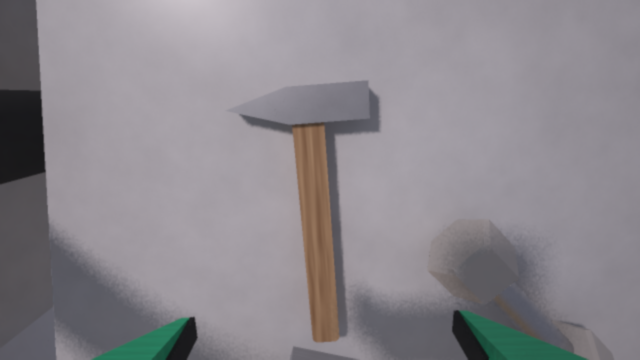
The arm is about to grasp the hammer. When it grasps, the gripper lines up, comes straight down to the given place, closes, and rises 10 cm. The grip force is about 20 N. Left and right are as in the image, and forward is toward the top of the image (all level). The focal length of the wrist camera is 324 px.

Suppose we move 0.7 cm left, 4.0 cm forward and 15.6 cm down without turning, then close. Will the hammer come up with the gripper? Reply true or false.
true

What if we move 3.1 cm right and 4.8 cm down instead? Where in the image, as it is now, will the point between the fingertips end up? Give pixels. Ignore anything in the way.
[386, 256]

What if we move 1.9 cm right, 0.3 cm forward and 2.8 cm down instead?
[369, 271]
